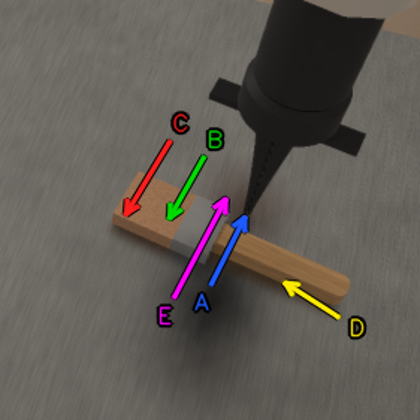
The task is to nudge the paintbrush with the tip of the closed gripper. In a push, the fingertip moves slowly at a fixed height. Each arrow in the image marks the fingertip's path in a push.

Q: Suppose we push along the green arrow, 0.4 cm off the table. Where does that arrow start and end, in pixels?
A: From (203, 157) to (169, 217)

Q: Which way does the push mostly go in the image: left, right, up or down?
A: down

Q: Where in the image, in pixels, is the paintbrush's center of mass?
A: (212, 234)

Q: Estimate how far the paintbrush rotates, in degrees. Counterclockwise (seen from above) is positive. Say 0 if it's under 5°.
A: 15
